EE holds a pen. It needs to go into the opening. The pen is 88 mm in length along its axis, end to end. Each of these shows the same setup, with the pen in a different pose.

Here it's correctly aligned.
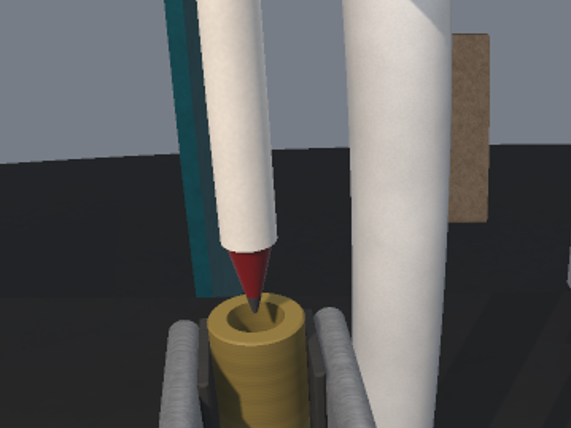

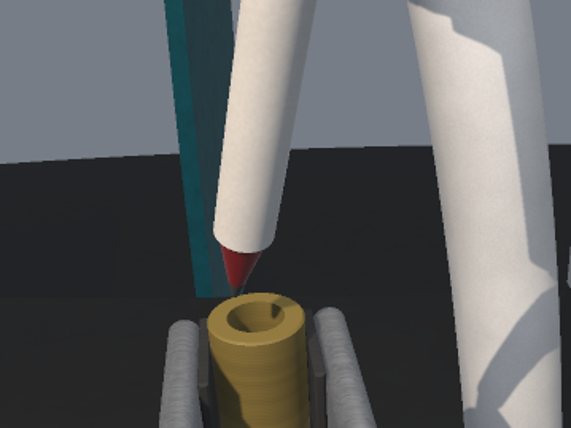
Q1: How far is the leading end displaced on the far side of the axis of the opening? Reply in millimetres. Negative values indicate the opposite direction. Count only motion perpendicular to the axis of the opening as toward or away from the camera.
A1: -4
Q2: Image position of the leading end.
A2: (234, 295)
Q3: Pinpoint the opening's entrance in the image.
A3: (255, 316)
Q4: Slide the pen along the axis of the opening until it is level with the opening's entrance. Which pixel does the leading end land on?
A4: (238, 330)

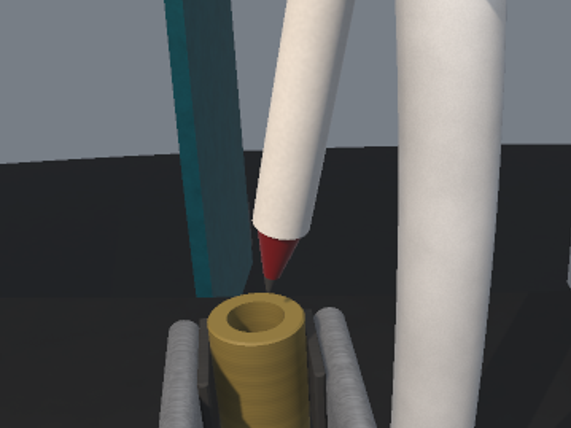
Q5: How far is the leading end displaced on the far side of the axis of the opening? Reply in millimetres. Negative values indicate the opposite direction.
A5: 1
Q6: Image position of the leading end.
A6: (268, 290)
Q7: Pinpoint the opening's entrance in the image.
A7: (255, 316)
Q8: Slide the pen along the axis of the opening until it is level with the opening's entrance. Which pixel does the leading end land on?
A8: (270, 313)

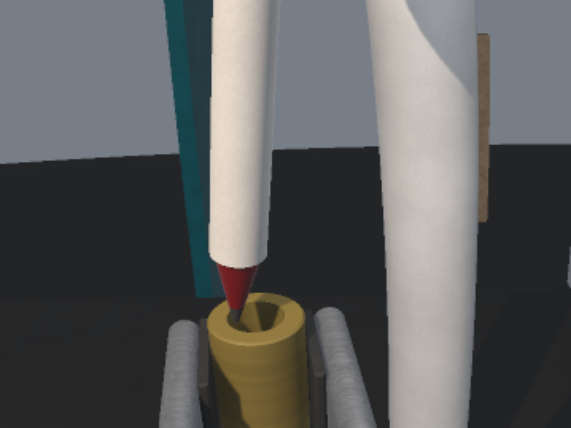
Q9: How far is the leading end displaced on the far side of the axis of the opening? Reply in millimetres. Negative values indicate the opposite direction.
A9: -1
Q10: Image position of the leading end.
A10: (236, 321)
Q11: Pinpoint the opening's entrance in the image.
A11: (255, 316)
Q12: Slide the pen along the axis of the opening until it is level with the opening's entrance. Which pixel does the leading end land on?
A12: (236, 322)

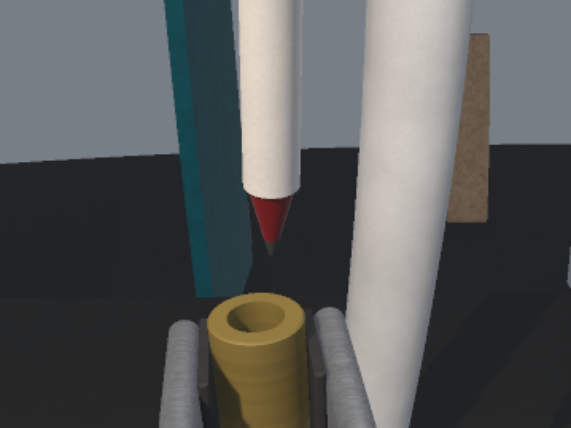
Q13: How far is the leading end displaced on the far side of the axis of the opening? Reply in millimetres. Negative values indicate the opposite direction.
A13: 5
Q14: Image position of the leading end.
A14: (271, 254)
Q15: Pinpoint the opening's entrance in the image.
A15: (255, 316)
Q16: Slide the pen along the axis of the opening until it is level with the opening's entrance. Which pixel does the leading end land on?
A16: (275, 300)

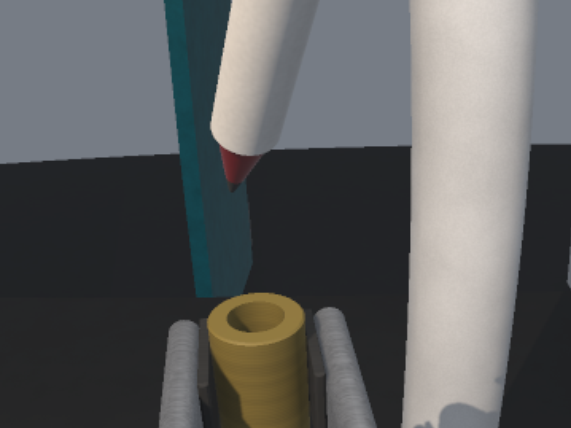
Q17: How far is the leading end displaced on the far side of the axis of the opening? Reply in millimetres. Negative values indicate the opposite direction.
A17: -10
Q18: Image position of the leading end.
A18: (232, 190)
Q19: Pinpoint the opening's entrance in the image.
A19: (255, 316)
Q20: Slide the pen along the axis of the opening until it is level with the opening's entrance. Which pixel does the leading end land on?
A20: (247, 348)

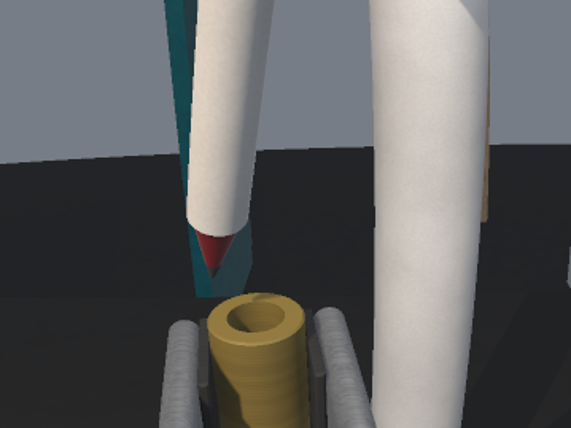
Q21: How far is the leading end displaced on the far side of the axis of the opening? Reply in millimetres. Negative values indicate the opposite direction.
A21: -2
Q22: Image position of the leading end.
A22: (212, 275)
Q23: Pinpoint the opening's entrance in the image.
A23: (255, 316)
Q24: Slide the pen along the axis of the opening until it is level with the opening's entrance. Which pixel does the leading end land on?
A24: (218, 327)

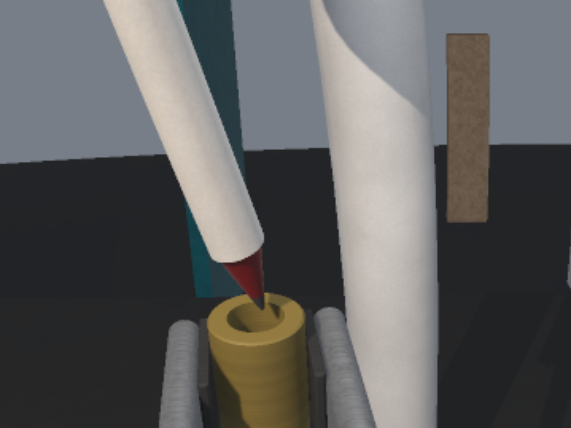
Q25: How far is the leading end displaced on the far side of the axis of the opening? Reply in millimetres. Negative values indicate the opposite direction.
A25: 0
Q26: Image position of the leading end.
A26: (262, 308)
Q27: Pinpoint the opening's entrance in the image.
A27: (255, 316)
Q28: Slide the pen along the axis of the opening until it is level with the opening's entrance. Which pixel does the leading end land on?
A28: (263, 316)
